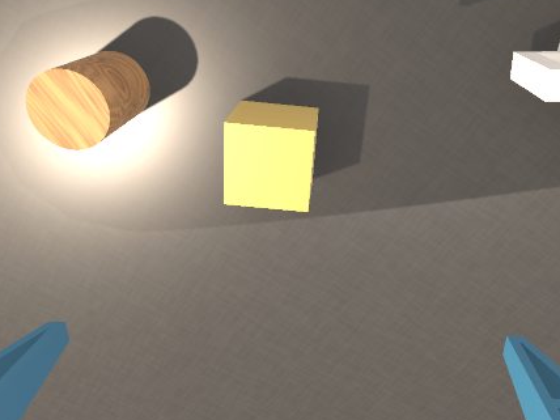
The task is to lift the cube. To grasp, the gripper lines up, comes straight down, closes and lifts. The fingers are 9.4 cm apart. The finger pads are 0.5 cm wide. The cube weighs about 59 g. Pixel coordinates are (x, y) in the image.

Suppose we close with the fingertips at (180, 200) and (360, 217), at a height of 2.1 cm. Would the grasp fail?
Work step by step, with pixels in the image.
Way in: clear.
Between the pads: nothing. They close 0.7 cm to the side of it.
Answer: Yes
